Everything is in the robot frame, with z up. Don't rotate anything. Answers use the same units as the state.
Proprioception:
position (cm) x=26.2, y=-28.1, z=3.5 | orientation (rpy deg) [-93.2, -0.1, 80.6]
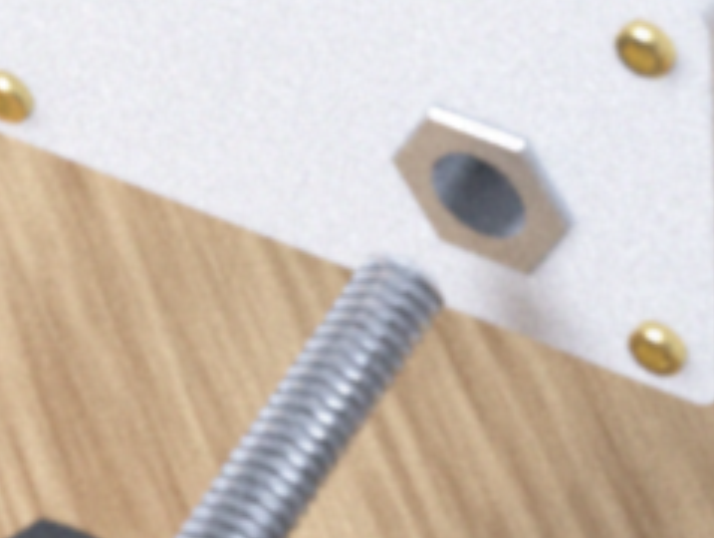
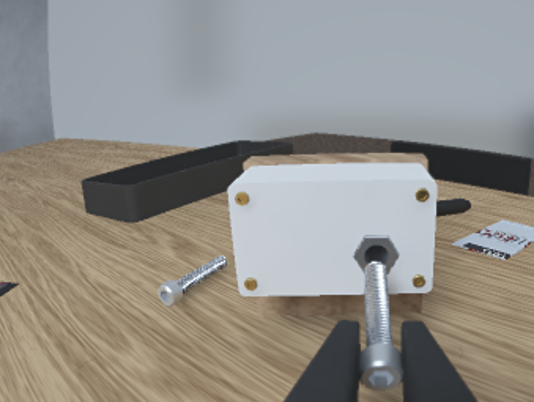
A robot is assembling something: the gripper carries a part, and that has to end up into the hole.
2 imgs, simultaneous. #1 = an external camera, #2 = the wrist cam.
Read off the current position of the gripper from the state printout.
x=26.2, y=-28.1, z=3.5

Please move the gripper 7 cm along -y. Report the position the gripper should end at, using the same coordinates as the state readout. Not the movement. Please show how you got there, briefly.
Now at x=26.2, y=-28.1, z=3.5
Move by x=0.0, y=-7.0, z=0.0
x: 26.2 + 0.0 = 26.2
y: -28.1 - 7.0 = -35.1
z: 3.5 + 0.0 = 3.5
Final answer: x=26.2, y=-35.1, z=3.5
